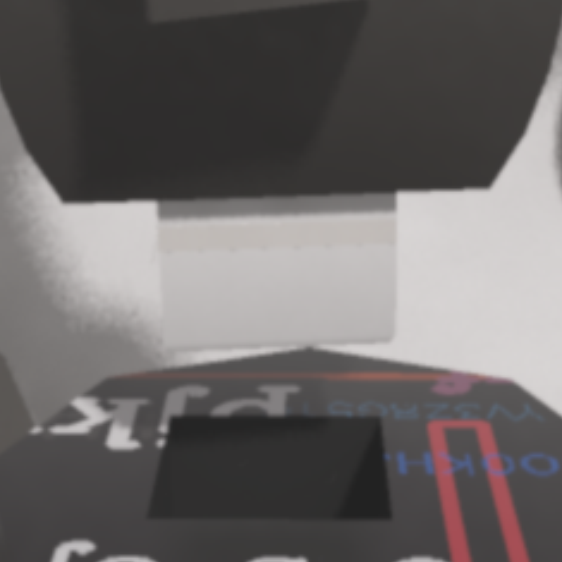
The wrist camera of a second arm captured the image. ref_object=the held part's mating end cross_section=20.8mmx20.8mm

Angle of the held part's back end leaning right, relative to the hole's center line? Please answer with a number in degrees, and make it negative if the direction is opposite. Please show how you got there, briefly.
Tip at [274, 305]
20 mm back along its center line: [270, 104]
If it were straight, that would be at [273, 102]
The difference has a component of 3.7 px left
At about 10.83 px/mm, that's 3.7 / 10.83 = 0.3 mm
Its back end leans asin(0.3 / 20) = 1° that way, so its tip points right
=> -1
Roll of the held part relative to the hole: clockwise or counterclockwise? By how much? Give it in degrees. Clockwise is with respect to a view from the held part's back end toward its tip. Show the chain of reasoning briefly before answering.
Across its tip, its midline runs from [171, 309] to [376, 301]
Matched to the hole, that would run from [172, 306] to [377, 304]
So it's rolled about 4° counterclockwise
=> Counterclockwise, 4°
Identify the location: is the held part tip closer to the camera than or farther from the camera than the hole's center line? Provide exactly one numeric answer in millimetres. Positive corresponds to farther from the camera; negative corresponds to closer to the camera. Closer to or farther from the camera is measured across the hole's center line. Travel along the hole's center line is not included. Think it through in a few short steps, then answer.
Tip at [274, 305], hole at [272, 463]
Gap along the axis ≈ 13.0 mm
Pushed straight in, it lands at [275, 430]
Its miss has a component of 33.3 px farther from the camera
Scale that way ≈ 4.61 px/mm
Offset = 33.3 / 4.61 = 7.2 mm
=> 7.2
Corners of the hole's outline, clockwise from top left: [169, 414], [380, 415], [392, 520], [146, 518]
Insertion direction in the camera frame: [0.00, 0.97, 0.26]
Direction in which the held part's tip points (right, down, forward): [0.02, 0.96, 0.29]
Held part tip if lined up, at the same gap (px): [271, 333]
